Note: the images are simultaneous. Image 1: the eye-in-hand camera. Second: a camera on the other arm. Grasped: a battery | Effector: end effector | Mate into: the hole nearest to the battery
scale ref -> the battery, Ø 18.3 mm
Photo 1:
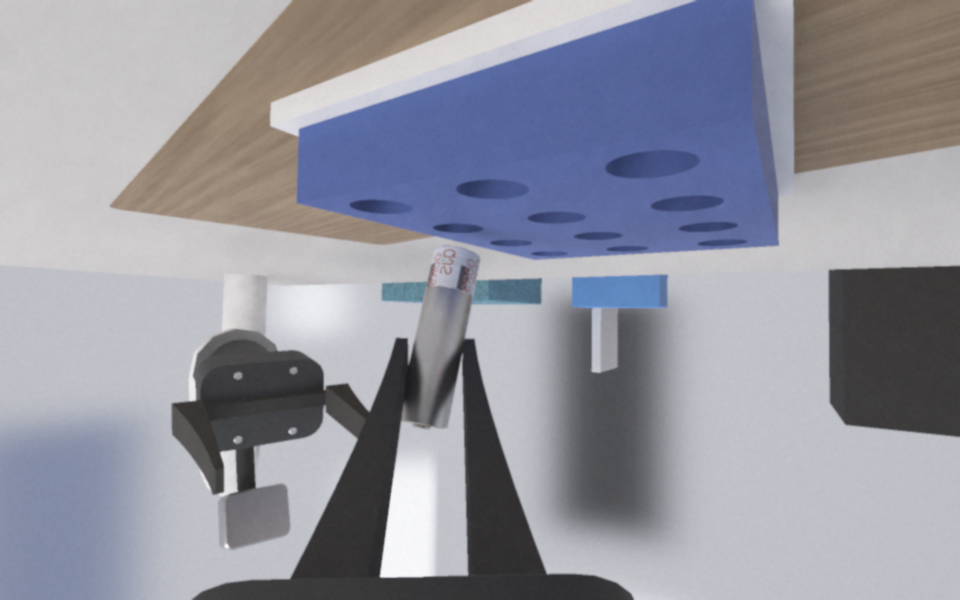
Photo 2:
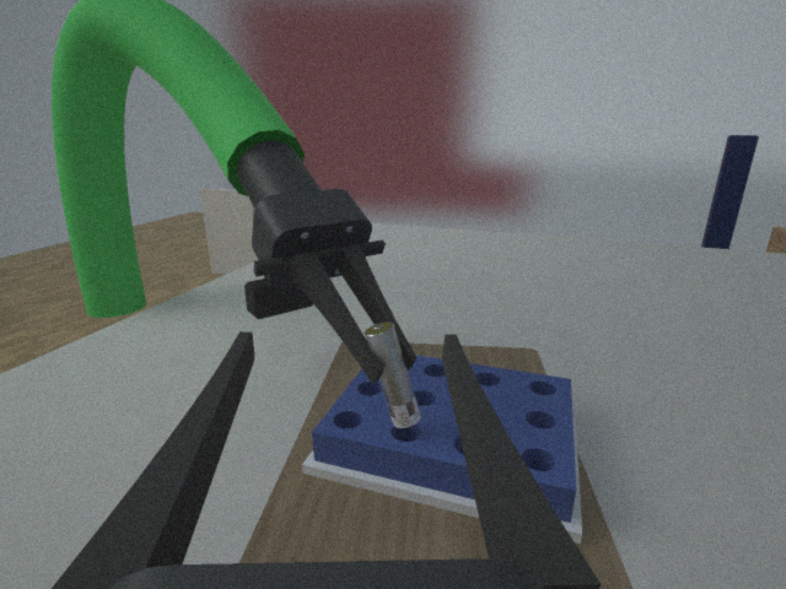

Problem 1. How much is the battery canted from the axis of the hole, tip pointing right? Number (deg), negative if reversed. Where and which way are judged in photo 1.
10
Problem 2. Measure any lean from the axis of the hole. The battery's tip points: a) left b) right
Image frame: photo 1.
b
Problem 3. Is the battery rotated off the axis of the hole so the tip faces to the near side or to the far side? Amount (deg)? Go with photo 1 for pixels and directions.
12 degrees to the far side
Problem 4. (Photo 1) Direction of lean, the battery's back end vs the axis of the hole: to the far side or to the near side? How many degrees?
12 degrees to the near side
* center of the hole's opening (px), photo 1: (458, 228)
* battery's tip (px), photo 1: (457, 254)
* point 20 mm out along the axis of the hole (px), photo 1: (457, 280)
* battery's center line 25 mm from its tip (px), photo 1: (444, 316)
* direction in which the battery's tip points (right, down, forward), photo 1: [0.18, -0.95, 0.25]
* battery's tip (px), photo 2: (407, 419)
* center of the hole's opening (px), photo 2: (406, 431)
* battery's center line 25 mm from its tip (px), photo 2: (396, 385)
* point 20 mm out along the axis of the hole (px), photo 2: (406, 405)
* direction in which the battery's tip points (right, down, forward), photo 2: [0.27, 0.92, 0.28]
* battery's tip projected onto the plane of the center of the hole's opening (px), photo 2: (406, 432)
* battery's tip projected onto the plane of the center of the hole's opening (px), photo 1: (458, 229)
